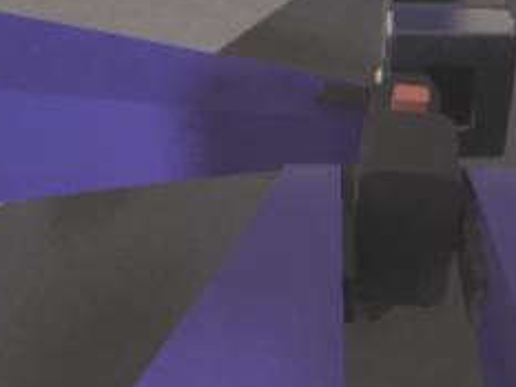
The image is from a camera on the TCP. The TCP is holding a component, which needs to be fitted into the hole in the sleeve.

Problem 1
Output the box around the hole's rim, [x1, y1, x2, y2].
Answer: [421, 67, 477, 127]

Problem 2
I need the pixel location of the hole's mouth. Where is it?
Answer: [448, 98]

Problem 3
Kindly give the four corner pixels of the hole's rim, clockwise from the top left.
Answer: [425, 67], [477, 68], [471, 127], [421, 126]

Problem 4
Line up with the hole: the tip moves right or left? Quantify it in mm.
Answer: 6.5 mm right

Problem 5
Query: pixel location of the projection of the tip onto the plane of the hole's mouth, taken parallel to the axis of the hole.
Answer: [403, 98]

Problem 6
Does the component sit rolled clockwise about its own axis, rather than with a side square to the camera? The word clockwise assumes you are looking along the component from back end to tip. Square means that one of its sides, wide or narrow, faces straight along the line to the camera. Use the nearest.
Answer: Yes

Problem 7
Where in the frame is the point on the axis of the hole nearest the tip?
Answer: [449, 99]

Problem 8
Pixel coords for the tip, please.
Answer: [403, 99]

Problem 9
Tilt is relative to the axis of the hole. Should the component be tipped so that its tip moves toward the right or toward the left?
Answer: Its tip should move toward the left.

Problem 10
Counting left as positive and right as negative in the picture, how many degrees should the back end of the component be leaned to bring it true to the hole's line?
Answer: -2°

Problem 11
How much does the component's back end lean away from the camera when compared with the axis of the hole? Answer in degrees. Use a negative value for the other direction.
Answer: -2

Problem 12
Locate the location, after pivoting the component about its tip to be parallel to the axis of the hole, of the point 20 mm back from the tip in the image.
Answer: [409, 171]

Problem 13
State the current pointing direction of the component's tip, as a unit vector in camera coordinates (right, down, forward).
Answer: [0.09, -0.52, 0.85]

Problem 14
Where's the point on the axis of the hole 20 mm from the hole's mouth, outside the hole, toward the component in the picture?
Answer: [461, 170]

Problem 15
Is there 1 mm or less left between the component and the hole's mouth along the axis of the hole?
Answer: Yes
